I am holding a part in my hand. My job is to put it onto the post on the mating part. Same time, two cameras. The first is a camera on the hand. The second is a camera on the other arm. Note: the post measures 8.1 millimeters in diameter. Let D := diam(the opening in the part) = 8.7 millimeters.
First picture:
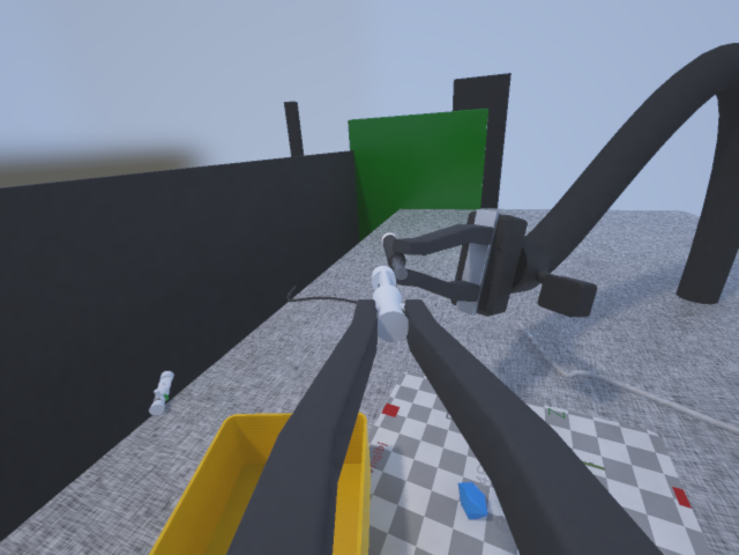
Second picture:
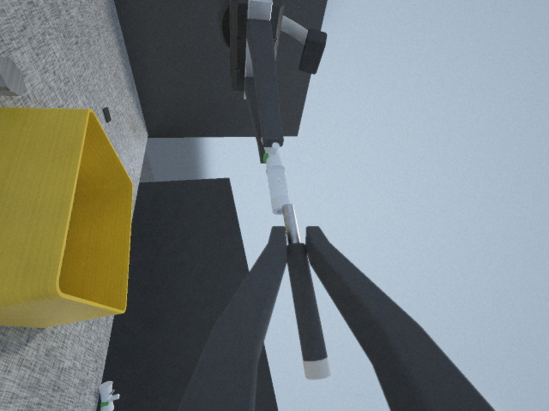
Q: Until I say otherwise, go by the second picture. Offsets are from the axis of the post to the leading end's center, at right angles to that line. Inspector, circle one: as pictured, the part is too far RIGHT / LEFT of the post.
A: Left
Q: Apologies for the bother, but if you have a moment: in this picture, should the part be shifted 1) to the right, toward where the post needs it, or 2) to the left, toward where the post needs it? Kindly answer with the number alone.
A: 1
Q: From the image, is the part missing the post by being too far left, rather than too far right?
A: Yes
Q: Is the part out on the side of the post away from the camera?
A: Yes
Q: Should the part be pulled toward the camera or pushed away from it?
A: pulled
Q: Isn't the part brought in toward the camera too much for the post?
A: No
